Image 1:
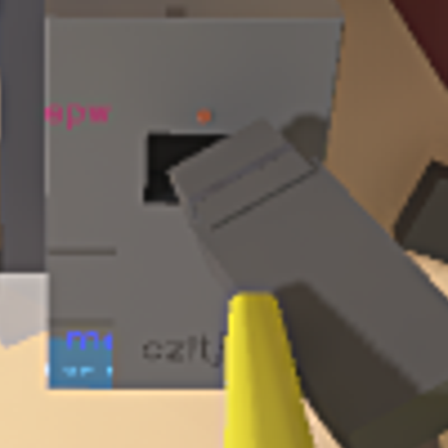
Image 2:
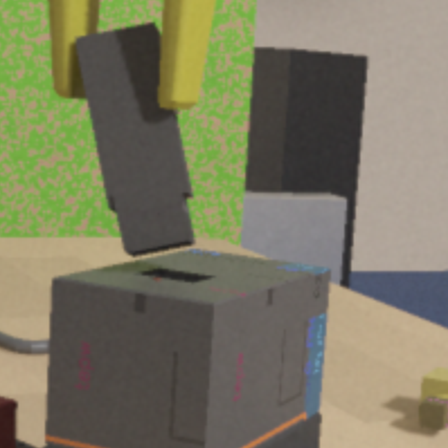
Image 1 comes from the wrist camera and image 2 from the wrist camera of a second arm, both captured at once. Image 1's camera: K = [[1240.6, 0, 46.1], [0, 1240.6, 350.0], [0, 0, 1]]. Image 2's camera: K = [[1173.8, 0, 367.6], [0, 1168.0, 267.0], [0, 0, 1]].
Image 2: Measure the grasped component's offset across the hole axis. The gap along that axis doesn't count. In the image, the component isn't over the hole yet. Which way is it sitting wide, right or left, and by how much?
Left, 3.8 mm
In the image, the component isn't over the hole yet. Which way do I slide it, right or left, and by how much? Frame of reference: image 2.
Right, 3.8 mm
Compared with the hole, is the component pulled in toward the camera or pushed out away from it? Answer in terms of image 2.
Pulled in
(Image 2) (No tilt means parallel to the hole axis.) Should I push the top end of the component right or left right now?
Right
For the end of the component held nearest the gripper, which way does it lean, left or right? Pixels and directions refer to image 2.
left
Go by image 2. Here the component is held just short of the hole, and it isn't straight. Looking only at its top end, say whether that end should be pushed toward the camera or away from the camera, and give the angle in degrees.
Toward the camera, 16.4°
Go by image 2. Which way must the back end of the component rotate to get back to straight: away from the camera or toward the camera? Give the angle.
Toward the camera, 16.4°
